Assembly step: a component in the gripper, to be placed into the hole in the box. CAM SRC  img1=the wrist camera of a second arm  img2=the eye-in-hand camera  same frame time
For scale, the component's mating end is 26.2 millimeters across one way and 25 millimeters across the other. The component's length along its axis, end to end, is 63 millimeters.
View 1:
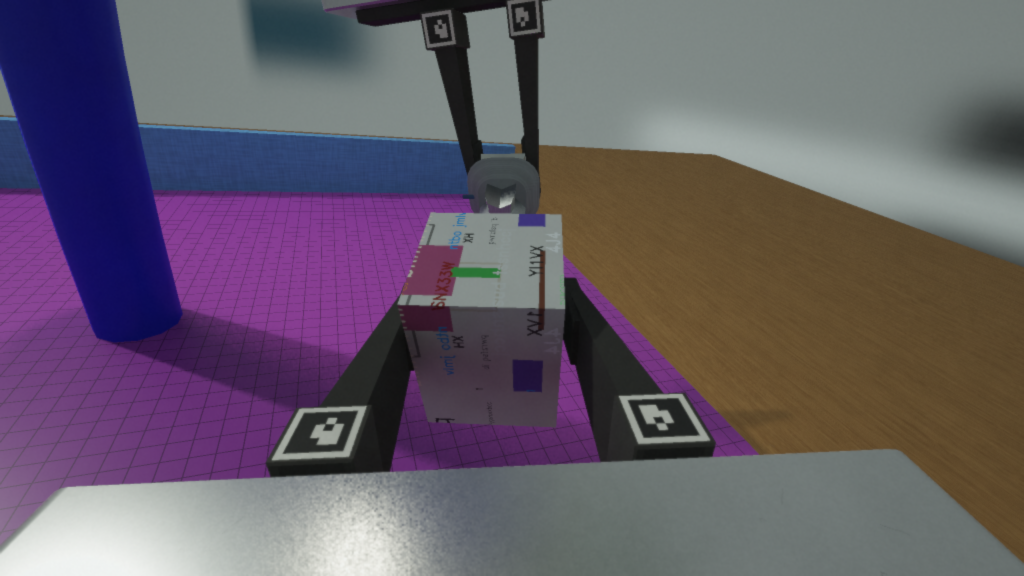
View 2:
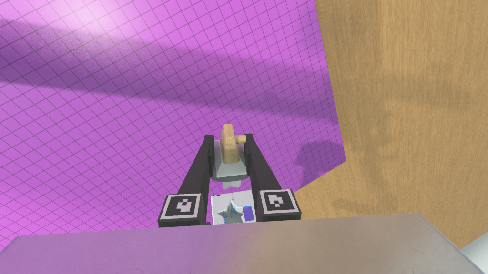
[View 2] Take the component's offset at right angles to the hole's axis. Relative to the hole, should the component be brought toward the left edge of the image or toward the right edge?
It should be brought toward the right edge.
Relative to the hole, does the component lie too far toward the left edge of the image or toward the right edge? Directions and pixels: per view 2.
It lies too far toward the left edge.
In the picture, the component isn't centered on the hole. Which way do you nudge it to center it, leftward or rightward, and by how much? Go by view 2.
Rightward, 2.1 mm
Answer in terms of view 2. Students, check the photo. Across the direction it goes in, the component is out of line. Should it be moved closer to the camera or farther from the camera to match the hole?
Closer
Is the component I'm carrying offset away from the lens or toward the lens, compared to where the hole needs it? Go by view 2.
It's offset away from the lens.
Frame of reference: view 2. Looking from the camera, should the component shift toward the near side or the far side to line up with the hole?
Near side
